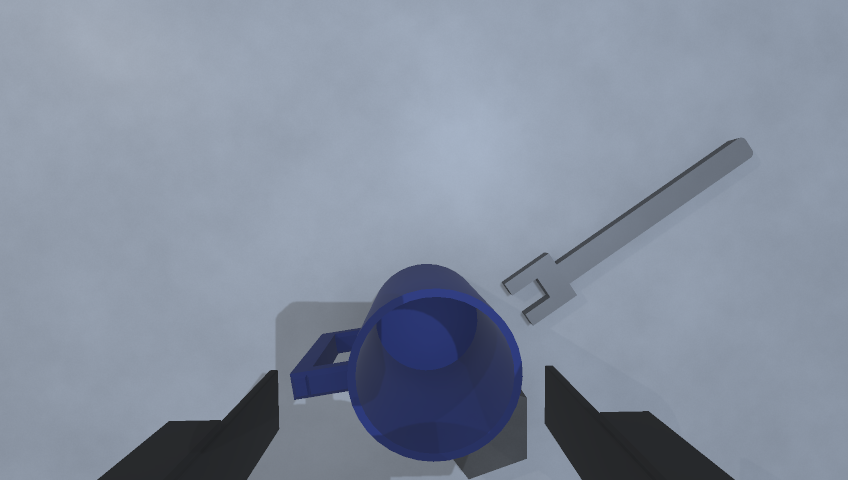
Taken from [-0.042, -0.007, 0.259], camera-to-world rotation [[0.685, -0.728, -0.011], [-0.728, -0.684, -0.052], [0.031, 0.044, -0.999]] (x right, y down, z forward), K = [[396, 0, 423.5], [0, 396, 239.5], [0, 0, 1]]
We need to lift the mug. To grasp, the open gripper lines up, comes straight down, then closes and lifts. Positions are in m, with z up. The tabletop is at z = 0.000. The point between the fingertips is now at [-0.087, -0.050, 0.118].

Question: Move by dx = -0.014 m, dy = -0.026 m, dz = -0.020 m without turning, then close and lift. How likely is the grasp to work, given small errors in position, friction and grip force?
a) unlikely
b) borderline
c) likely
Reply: b

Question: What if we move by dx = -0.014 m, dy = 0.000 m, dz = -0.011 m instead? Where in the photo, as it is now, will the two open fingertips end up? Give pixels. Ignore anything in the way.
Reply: [264, 413] and [510, 408]
